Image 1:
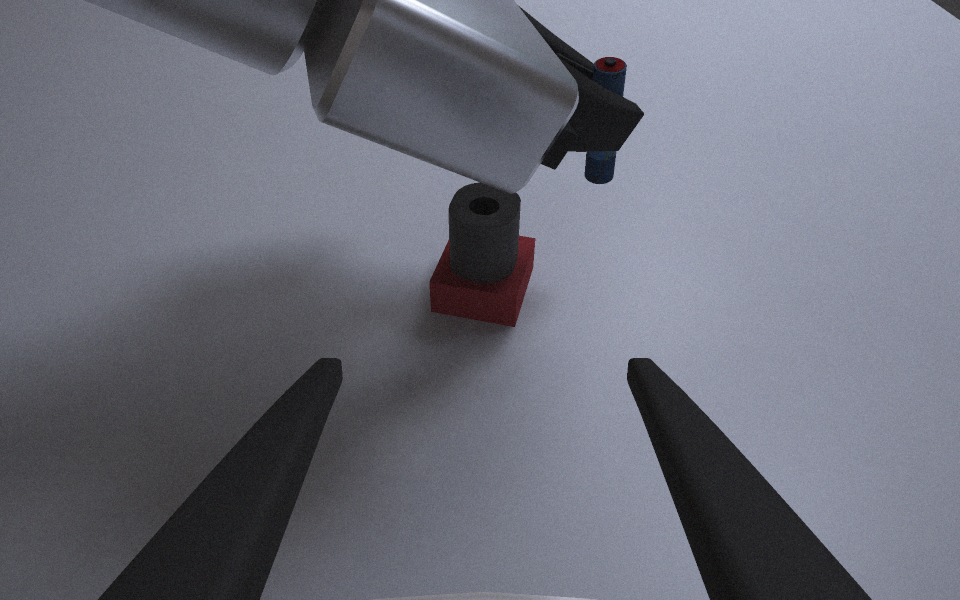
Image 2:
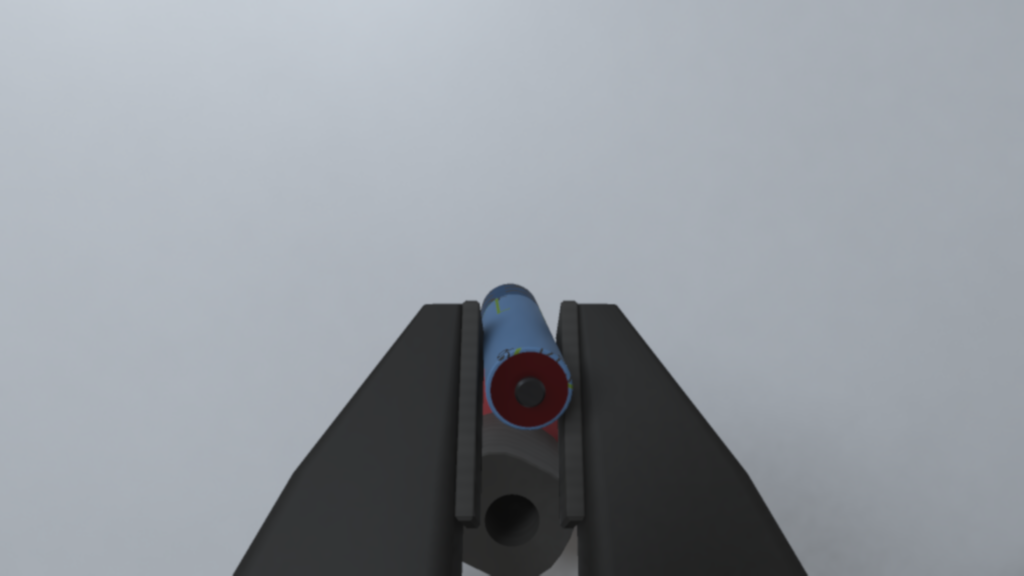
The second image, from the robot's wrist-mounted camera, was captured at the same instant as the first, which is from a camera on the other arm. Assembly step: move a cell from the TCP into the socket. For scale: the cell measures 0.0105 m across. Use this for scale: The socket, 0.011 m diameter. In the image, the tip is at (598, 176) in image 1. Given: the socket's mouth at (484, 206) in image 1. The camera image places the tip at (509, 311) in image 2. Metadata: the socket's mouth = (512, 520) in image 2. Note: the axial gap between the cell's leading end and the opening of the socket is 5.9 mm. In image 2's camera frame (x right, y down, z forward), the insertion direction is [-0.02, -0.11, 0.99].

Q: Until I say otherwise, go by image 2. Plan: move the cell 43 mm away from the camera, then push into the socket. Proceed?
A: Not yet. Swing the cell's tail end 3 degrees left and 4 degrees toward the camera, pivoting on its tip. Then make that move, and guide it straight in.

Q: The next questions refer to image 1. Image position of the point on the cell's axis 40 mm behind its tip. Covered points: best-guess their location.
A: (609, 75)

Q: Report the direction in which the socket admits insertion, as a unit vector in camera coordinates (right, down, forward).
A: [-0.01, 0.72, 0.69]

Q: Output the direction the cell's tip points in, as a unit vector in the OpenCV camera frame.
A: [0.04, 0.67, 0.74]

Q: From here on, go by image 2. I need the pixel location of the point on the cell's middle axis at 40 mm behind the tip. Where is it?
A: (526, 379)

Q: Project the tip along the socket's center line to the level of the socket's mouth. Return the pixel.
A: (509, 306)

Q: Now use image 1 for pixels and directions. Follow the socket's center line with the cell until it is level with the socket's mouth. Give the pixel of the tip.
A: (596, 189)
